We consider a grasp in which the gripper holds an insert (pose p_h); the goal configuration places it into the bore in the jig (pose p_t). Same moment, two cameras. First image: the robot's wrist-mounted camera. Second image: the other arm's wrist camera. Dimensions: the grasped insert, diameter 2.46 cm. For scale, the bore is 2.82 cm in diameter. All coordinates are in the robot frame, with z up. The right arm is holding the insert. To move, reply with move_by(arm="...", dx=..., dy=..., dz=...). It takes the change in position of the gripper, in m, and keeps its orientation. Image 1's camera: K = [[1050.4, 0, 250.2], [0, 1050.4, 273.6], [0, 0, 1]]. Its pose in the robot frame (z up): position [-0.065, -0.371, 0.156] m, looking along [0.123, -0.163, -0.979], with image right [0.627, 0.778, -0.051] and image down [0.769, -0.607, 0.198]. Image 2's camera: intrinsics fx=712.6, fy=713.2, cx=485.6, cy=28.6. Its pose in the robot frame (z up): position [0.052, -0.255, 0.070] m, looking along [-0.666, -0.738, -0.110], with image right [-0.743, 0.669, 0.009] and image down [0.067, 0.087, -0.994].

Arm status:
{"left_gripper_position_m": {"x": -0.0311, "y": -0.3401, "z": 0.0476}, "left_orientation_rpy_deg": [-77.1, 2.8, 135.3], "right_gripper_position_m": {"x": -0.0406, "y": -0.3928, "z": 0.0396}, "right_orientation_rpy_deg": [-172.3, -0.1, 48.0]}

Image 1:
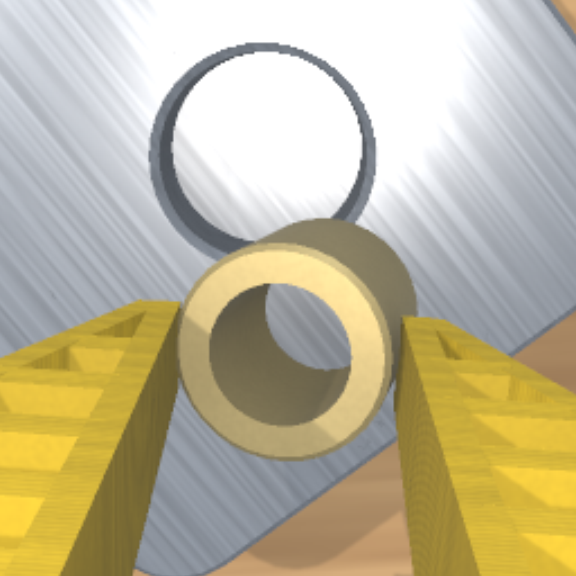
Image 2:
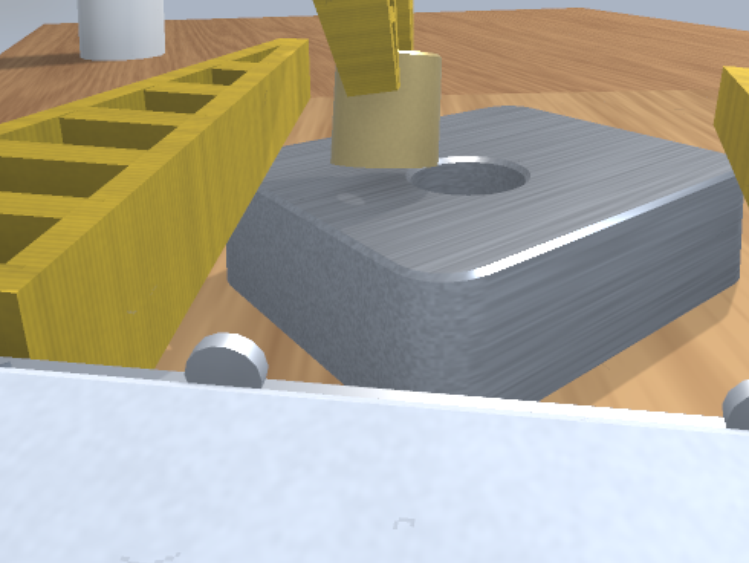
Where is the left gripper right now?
{"x": -0.0311, "y": -0.3401, "z": 0.0476}
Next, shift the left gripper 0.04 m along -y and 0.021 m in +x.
move_by(arm="left", dx=0.0210, dy=-0.0400, dz=0.0000)
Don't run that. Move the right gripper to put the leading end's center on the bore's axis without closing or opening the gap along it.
move_by(arm="right", dx=-0.0205, dy=0.0057, dz=0.0000)
